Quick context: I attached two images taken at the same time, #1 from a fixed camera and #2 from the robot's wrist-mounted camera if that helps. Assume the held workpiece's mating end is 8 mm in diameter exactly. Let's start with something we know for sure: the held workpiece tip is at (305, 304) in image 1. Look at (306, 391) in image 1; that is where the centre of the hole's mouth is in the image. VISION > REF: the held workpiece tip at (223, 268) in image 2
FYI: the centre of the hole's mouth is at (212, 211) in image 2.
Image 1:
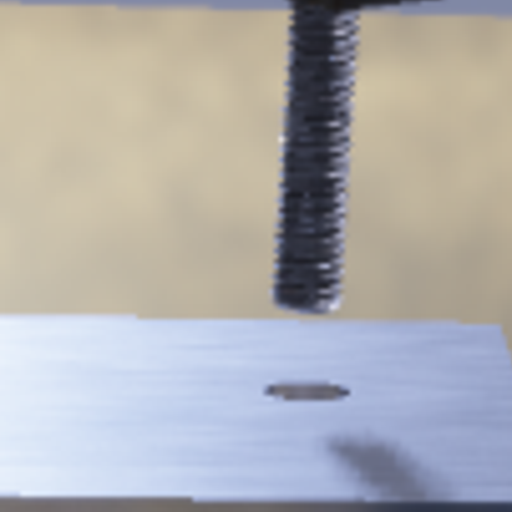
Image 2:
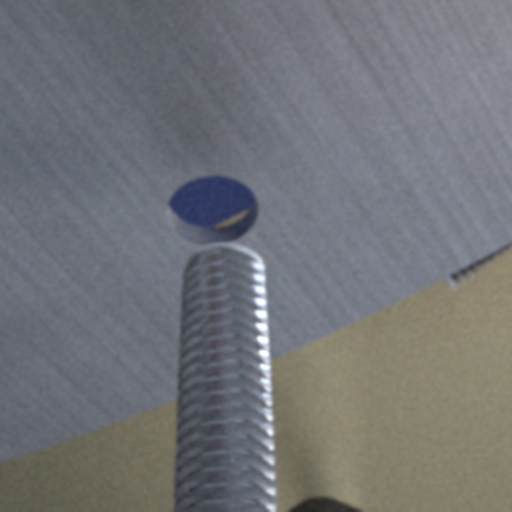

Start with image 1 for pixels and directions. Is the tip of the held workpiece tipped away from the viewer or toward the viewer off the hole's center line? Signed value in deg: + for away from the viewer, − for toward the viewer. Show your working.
If it were straight, the held workpiece would be seen about 78° from end-on
It's seen about 73° from end-on
Its back end leans 78 - 73 = 5° toward the viewer, so its tip points away from the viewer
So: +5

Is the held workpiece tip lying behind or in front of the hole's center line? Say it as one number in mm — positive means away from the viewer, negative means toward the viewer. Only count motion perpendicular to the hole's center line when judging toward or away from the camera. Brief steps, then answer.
Image 1: tip at (305, 304), hole at (306, 391)
Image 2: tip at (223, 268), hole at (212, 211)
Let g be the gap along the axis, d the offset away from image 1's camera, and s the offset to the right in image 1
s ≈ -0.3 mm
In image 1 it looks 9.6 mm out along the axis: 0.98 g + 0.22 d = 9.6
In image 2 it looks 0.6 mm across the axis (right is positive): 0.91 d + 0.42 s = 0.6
Solving: g = 9.6 mm, d = 0.8 mm
So: +0.8
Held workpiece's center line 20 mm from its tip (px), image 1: (317, 128)
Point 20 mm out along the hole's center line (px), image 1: (311, 213)
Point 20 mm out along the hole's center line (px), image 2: (224, 352)
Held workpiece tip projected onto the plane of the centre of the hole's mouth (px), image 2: (218, 206)
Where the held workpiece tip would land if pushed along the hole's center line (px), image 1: (303, 389)

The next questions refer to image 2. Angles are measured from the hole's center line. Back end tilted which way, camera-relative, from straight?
Away from the camera.

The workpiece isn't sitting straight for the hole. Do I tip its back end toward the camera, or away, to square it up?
Toward

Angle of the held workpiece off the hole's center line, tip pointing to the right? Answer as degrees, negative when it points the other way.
+4
